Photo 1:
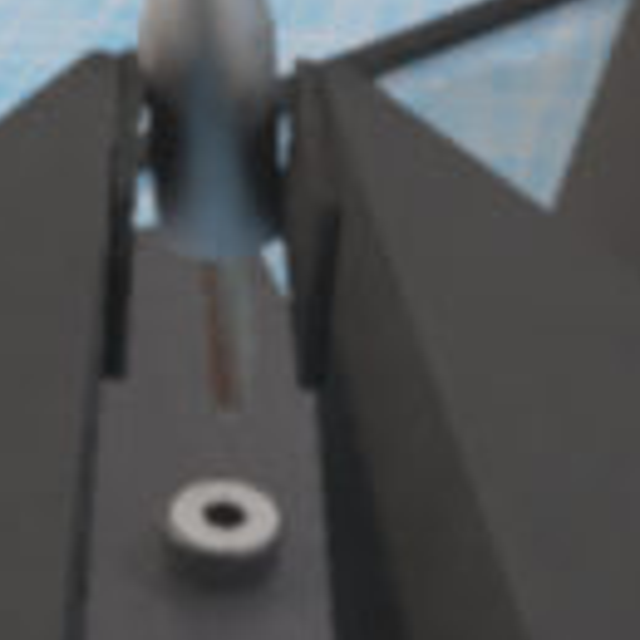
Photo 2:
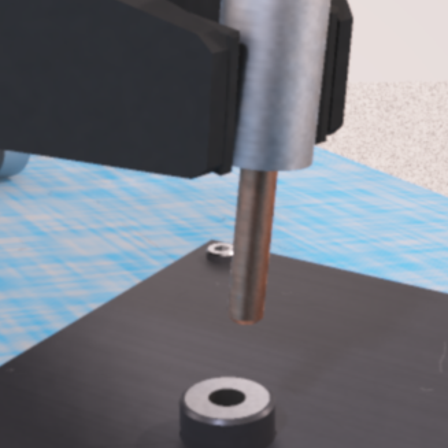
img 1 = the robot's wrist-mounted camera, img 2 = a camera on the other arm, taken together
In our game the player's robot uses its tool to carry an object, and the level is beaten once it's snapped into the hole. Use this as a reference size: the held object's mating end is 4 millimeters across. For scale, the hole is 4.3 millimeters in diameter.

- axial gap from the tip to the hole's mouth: 10.8 mm
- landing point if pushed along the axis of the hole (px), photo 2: [245, 407]
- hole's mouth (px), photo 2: [227, 397]
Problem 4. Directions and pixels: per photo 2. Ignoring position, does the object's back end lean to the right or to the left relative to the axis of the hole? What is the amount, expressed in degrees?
6° right
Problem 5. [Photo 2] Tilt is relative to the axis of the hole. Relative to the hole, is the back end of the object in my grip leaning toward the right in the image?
Yes
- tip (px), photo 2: [244, 320]
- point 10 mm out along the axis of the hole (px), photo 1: [233, 427]
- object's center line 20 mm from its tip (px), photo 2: [262, 139]
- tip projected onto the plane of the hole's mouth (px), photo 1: [224, 494]
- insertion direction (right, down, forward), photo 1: [-0.08, 0.88, 0.47]
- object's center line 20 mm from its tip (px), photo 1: [219, 204]
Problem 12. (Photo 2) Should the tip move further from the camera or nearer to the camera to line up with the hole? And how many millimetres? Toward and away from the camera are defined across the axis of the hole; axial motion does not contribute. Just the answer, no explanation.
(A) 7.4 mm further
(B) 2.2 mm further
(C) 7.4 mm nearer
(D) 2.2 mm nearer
B
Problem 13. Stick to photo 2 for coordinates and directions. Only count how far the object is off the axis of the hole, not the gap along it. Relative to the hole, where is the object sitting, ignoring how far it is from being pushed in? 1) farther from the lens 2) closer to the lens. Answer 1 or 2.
2
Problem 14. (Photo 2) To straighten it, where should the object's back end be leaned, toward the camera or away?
It should be leaned toward the camera.
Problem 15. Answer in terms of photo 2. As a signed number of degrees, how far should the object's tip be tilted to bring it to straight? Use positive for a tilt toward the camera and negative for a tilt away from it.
-5°
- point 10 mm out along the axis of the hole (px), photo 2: [225, 317]
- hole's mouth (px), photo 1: [224, 515]
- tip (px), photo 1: [233, 400]
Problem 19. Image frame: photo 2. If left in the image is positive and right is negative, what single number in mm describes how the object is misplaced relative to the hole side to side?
-2.0 mm
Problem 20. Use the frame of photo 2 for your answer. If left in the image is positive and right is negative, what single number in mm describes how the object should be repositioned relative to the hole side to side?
+2.0 mm
